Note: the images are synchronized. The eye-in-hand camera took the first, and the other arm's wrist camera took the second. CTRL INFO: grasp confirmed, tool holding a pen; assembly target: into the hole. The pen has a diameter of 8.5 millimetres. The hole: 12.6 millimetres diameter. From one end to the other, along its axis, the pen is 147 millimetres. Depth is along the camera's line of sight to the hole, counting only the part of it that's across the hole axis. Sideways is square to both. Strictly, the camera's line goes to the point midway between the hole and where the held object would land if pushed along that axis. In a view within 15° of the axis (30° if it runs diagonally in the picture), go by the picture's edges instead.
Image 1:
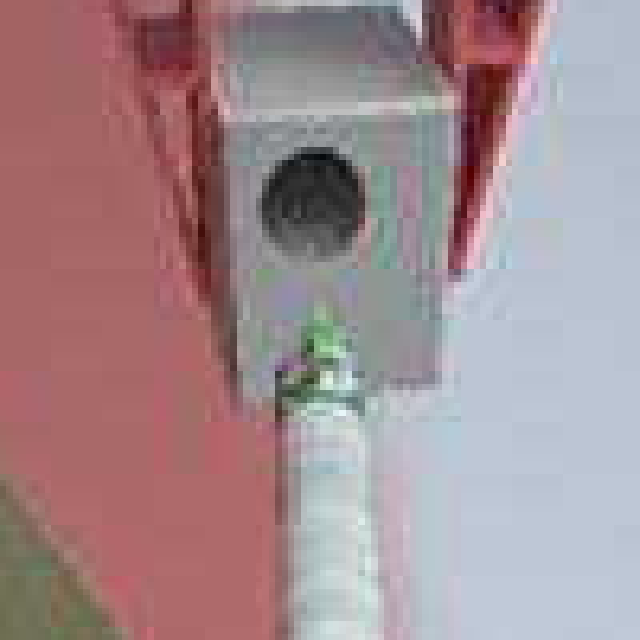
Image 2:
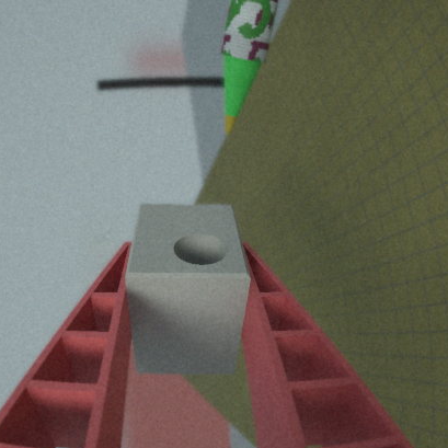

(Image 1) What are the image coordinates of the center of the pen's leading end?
(315, 314)

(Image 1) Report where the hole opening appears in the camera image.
(313, 206)

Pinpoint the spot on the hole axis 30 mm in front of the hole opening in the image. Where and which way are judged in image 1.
(360, 320)

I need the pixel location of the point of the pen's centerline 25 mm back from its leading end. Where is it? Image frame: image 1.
(320, 431)

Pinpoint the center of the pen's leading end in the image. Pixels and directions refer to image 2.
(227, 133)

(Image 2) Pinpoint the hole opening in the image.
(200, 248)

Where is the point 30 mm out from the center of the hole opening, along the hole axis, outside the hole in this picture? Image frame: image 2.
(205, 121)

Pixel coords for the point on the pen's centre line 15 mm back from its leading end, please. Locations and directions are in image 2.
(242, 59)

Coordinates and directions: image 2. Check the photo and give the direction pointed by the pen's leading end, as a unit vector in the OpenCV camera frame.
[-0.14, 0.79, 0.60]

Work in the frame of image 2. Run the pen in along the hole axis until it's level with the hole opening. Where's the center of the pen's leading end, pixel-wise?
(219, 248)

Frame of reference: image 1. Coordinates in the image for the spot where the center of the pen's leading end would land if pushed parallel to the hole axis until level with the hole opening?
(276, 209)

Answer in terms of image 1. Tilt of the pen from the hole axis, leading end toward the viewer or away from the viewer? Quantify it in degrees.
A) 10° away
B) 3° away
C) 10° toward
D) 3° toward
B

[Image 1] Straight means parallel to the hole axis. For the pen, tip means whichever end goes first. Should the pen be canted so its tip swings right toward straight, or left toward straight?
Left

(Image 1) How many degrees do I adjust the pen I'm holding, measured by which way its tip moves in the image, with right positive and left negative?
-7°

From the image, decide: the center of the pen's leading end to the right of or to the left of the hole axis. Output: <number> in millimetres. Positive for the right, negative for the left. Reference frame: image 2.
4.4

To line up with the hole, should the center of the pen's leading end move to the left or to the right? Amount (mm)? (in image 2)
4.4 mm left
